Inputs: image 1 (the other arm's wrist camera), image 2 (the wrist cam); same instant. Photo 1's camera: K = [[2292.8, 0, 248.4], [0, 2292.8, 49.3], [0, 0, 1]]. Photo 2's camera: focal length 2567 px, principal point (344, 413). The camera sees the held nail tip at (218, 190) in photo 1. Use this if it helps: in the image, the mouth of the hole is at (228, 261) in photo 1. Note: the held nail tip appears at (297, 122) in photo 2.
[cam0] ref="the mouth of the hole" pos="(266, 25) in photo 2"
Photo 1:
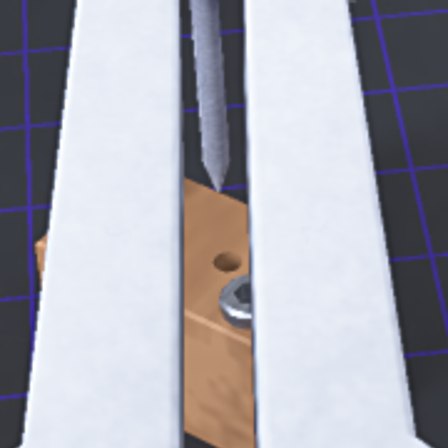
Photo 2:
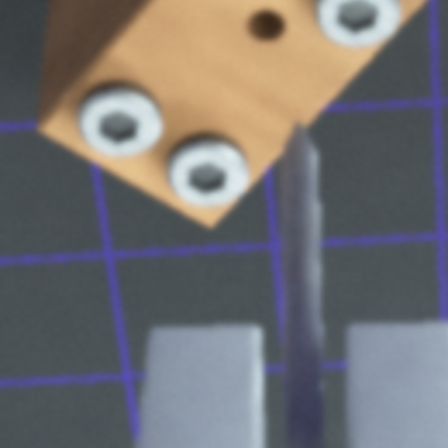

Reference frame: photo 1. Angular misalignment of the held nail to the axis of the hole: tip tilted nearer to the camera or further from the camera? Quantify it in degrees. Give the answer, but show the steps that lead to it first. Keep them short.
If it were straight, the held nail would be seen about 49° from end-on
It's seen about 49° from end-on
Its tail end leans 49 - 49 = 0°
Answer: 0 degrees
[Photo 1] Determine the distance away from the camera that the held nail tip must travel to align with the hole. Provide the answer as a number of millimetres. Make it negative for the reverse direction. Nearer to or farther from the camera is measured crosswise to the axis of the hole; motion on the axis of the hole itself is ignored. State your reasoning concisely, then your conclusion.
Photo 1: tip at (218, 190), hole at (228, 261)
Photo 2: tip at (297, 122), hole at (266, 25)
Let g be the gap along the axis, d the offset away from photo 1's camera, and s the offset to the right in photo 1
s ≈ -0.4 mm
In photo 1 it looks 7.1 mm out along the axis: 0.73 g + 0.68 d = 7.1
In photo 2 it looks 2.3 mm across the axis (right is positive): -1.0 d - 0.04 s = 2.3
Solving: g = 11.9 mm, d = -2.3 mm
Answer: +2.3
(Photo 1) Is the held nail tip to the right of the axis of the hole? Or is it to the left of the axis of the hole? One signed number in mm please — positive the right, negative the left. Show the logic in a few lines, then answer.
Tip at (218, 190), hole at (228, 261)
Gap along the axis ≈ 11.8 mm
Pushed straight in, it lands at (225, 277)
Its miss has a component of 3.5 px to the left
Scale that way ≈ 9.79 px/mm
Offset = 3.5 / 9.79 = 0.4 mm
Answer: -0.4
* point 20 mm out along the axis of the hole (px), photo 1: (216, 111)
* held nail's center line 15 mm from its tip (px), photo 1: (209, 71)
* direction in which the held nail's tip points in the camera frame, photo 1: [0.05, 0.79, 0.61]
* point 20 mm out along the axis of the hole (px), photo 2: (266, 191)
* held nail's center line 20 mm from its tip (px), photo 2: (301, 304)
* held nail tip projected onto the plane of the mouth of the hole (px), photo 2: (296, 28)
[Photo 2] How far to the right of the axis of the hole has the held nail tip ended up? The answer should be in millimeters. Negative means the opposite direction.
+2.3
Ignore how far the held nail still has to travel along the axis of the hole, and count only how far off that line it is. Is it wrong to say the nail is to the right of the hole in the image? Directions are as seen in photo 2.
No
